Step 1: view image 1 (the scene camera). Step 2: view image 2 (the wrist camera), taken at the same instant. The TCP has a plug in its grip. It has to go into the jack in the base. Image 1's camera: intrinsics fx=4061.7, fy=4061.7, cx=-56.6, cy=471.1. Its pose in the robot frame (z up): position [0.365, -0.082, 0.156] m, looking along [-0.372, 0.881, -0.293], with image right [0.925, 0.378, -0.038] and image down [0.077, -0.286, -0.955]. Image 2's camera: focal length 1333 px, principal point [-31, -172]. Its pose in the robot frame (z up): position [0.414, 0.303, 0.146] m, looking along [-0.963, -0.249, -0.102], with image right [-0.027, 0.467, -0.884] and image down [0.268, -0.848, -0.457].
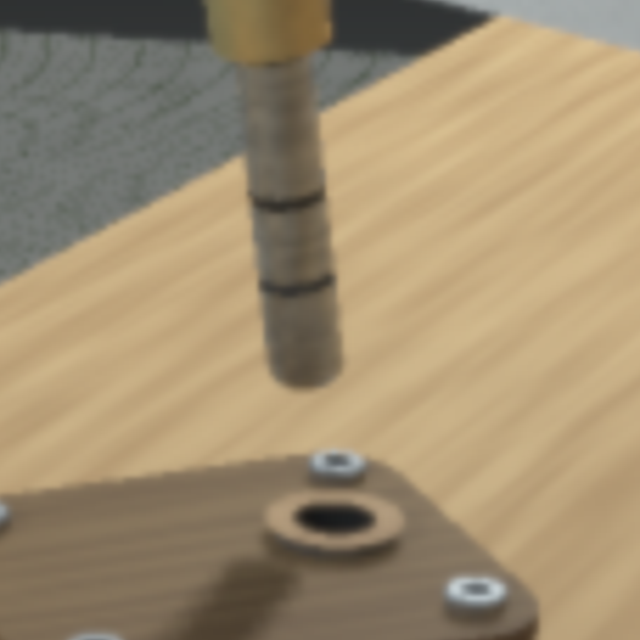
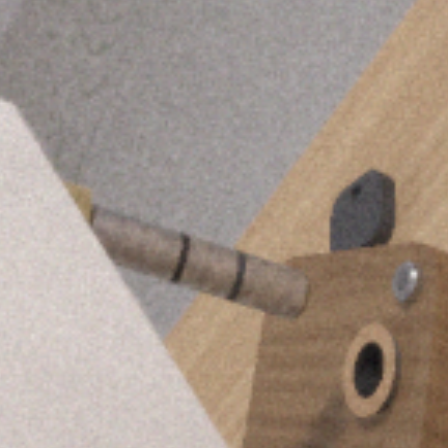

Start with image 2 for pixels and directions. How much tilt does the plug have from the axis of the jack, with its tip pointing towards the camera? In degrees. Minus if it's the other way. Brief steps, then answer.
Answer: If it were straight, the plug would be seen about 62° from end-on
It's seen about 70° from end-on
Its rear end leans 70 - 62 = 8° farther from the camera, so its tip points closer to the camera
Answer: 8
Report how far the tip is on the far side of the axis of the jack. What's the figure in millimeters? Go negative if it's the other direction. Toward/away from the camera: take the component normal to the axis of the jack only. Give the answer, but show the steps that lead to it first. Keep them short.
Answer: Image 2: tip at [303, 297], jack at [368, 369]
Image 1: tip at [307, 379], jack at [334, 518]
Let g be the gap along the axis, d the offset away from image 2's camera, and s the offset downward in image 2
s ≈ -5.8 mm
In image 2 it looks 9.4 mm out along the axis: 0.86 g + 0.51 d + 0.01 s = 9.4
In image 1 it looks -2.7 mm across the axis (right is positive): -0.97 d + 0.25 s = -2.7
Solving: g = 10.2 mm, d = 1.3 mm
Answer: 1.3
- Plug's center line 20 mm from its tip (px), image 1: [283, 157]
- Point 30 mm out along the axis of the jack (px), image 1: [348, 177]
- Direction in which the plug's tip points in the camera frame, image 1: [0.14, 0.89, 0.43]
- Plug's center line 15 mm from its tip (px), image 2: [191, 262]
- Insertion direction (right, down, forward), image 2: [0.92, 0.36, 0.15]
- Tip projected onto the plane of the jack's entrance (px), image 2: [373, 321]
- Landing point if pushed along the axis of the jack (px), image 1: [303, 491]
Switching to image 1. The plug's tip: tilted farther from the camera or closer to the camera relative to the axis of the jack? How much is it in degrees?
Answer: 3 degrees farther
